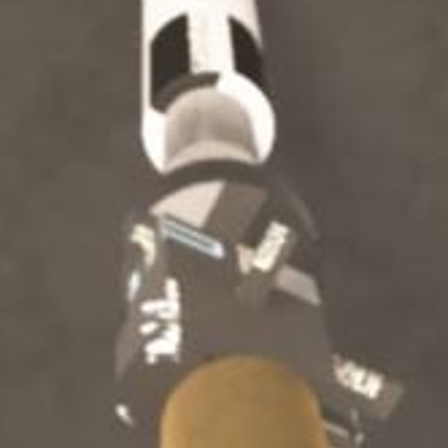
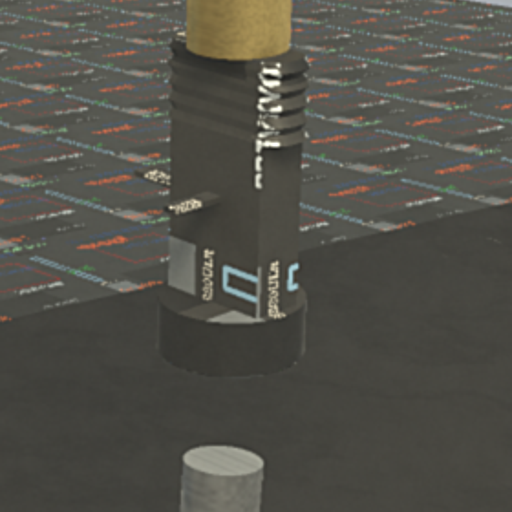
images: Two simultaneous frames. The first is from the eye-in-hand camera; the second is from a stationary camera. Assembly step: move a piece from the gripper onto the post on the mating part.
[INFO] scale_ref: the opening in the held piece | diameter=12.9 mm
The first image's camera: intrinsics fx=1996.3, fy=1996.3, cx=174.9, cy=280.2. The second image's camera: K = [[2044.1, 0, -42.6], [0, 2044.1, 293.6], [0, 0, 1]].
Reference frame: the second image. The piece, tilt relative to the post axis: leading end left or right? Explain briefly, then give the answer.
Leading end at (230, 348)
50 mm back along its center line: (238, 18)
If it were straight, that would be at (253, 12)
The difference has a component of 13.9 px left
At about 7.21 px/mm, that's 13.9 / 7.21 = 1.9 mm
Its rear end leans asin(1.9 / 50) = 2° that way, so its leading end points right
Answer: Right
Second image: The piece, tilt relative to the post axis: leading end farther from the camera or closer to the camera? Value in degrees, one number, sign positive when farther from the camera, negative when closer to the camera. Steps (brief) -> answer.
If it were straight, the piece would be seen about 72° from end-on
It's seen about 67° from end-on
Its rear end leans 72 - 67 = 5° closer to the camera, so its leading end points farther from the camera
Answer: 5
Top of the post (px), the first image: (213, 187)
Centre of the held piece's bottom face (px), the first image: (218, 249)
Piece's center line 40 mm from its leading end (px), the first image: (238, 401)
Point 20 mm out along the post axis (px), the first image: (219, 261)
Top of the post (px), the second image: (223, 460)
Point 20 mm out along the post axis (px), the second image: (231, 334)
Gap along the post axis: 18.0 mm
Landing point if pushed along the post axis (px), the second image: (222, 461)
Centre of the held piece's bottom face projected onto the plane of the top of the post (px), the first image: (212, 183)
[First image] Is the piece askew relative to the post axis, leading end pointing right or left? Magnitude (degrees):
Left, 1°
